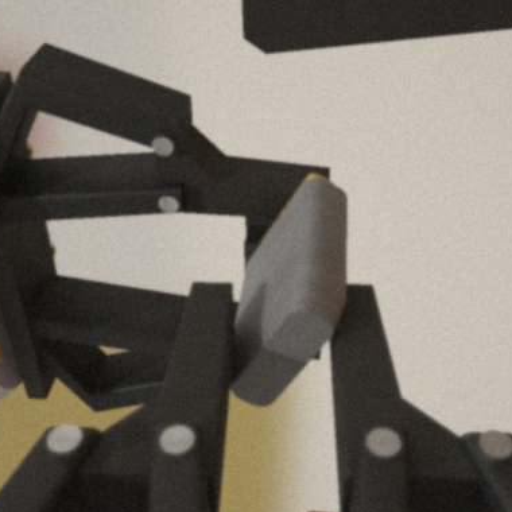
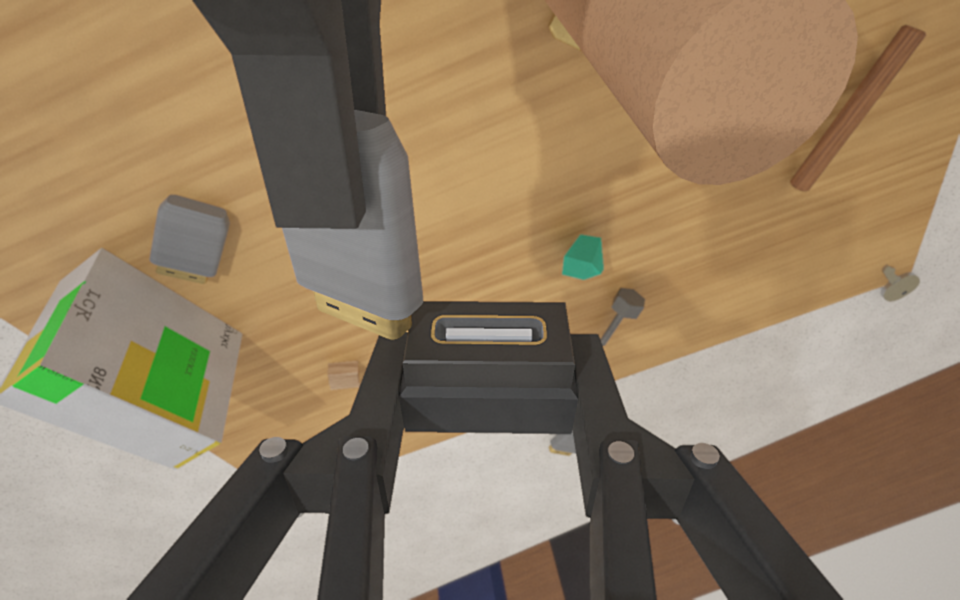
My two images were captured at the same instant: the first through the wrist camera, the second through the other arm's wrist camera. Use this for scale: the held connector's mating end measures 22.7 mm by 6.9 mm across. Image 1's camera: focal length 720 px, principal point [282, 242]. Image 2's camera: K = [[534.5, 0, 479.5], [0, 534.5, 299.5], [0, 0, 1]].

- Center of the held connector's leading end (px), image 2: [363, 316]
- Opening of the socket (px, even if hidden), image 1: [283, 306]
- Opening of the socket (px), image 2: [488, 329]
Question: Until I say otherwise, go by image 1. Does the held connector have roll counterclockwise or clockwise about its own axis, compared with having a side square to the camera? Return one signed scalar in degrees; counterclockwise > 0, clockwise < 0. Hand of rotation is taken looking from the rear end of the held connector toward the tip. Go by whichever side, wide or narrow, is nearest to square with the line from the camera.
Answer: -25
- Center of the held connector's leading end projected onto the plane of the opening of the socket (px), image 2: [364, 319]
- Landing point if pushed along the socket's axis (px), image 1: [297, 213]
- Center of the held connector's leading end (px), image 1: [297, 215]
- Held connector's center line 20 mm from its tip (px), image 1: [290, 273]
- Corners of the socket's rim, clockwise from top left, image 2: [436, 317], [542, 318], [544, 342], [433, 341]
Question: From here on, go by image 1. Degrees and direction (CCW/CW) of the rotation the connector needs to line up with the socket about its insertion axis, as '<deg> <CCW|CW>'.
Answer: 29 CCW
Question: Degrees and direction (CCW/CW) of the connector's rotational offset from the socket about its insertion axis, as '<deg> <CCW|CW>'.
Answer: 29 CW
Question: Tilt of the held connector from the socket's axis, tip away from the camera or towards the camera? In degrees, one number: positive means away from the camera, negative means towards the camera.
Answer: +2
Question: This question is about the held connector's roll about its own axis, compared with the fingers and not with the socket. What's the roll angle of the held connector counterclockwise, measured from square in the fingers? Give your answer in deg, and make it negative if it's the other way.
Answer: -29
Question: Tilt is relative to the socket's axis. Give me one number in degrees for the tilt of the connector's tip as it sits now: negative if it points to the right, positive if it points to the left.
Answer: +4°
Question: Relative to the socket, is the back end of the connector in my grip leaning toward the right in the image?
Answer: Yes
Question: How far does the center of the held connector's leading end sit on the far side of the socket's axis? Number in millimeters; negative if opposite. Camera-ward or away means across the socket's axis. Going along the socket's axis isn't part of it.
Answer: -27
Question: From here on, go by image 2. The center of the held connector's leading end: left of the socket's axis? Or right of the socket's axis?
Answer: Left
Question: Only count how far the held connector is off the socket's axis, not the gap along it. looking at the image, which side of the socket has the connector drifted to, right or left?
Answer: left
